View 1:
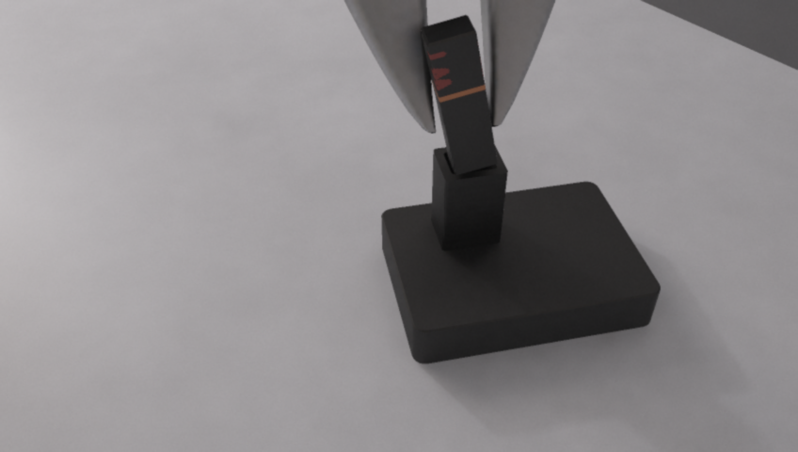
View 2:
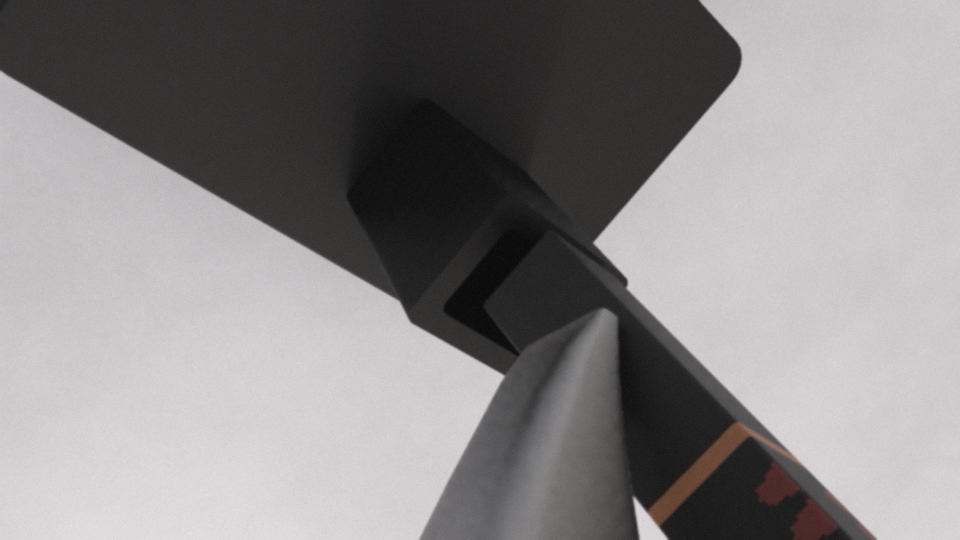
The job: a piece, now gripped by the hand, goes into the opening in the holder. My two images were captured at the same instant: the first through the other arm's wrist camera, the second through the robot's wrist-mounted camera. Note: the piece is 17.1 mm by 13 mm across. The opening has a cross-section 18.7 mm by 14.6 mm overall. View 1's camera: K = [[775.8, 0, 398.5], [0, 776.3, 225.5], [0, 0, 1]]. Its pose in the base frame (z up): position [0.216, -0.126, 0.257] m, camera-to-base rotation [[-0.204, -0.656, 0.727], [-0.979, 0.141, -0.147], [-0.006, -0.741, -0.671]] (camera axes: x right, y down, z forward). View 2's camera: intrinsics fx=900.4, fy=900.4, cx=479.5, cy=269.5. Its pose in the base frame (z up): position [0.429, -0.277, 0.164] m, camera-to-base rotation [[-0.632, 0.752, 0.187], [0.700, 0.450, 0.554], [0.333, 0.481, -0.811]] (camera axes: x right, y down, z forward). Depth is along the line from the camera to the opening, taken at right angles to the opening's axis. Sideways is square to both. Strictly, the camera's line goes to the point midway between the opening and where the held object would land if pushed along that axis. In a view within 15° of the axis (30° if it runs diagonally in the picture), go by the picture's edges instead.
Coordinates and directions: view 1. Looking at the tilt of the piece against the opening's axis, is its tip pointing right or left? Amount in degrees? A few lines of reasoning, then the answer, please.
Tip at [472, 160]
50 mm back along its center line: [452, 52]
If it were straight, that would be at [481, 46]
The difference has a component of 28.6 px left
At about 2.88 px/mm, that's 28.6 / 2.88 = 9.9 mm
Its tail end leans asin(9.9 / 50) = 11° that way, so its tip points right
Answer: right, 11 deg

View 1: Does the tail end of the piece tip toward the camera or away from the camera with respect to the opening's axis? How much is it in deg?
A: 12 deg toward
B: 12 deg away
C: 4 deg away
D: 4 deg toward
D

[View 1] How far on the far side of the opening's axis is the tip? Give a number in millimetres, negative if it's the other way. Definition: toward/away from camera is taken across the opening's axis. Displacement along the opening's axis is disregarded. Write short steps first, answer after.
View 1: tip at [472, 160], opening at [470, 160]
View 2: tip at [549, 288], opening at [522, 299]
Let g be the gap along the axis, d the offset away from view 1's camera, and s the offset to the right in view 1
s ≈ 1.1 mm
In view 1 it looks -0.1 mm out along the axis: 0.8 g + 0.6 d = -0.1
In view 2 it looks 3.7 mm across the axis (right is positive): -1.0 d + 0.03 s = 3.7
Solving: g = 2.6 mm, d = -3.7 mm
Answer: -3.7

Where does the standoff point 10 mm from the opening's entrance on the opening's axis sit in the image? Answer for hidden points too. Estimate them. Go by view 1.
[471, 139]

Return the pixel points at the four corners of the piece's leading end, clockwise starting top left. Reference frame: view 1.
[450, 157], [488, 146], [496, 164], [457, 175]

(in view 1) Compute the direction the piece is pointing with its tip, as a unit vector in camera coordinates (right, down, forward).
[0.21, 0.70, 0.68]

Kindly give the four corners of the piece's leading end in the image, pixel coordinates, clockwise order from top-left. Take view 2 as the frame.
[546, 232], [608, 277], [552, 338], [485, 300]

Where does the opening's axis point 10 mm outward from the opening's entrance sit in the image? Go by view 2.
[552, 339]

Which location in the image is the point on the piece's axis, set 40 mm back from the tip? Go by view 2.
[753, 515]

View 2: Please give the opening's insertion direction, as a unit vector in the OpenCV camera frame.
[-0.33, -0.48, 0.81]

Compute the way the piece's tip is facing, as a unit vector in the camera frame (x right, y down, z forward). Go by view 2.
[-0.47, -0.57, 0.68]

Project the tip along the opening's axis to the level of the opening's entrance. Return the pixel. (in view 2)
[541, 278]

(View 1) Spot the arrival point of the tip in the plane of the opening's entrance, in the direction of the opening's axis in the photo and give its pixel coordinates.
[472, 166]

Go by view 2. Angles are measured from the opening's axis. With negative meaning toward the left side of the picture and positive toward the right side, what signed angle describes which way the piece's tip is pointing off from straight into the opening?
-3°
